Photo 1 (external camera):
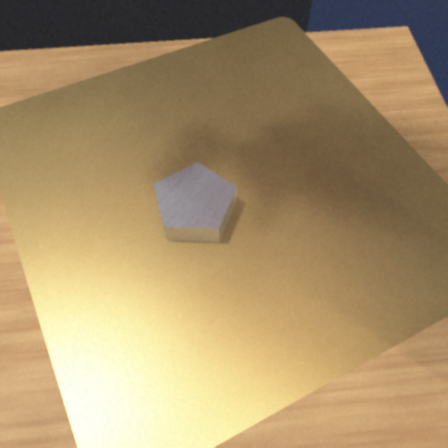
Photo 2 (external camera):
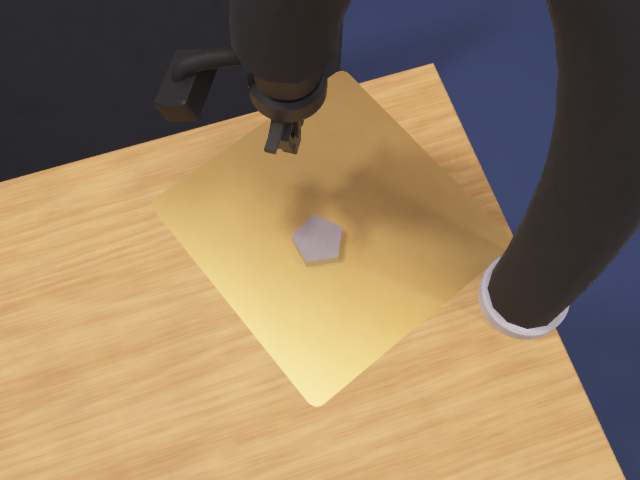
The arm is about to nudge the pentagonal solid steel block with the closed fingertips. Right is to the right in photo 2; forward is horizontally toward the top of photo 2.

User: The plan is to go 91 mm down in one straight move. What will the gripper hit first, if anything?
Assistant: Nothing
